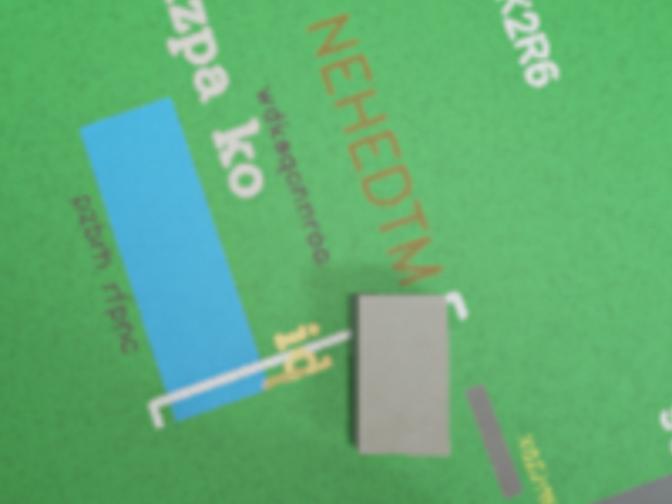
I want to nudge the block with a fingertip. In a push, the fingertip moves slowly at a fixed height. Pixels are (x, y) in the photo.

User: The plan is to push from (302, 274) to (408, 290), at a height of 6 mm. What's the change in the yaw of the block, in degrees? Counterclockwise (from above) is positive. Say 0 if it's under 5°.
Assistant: -48
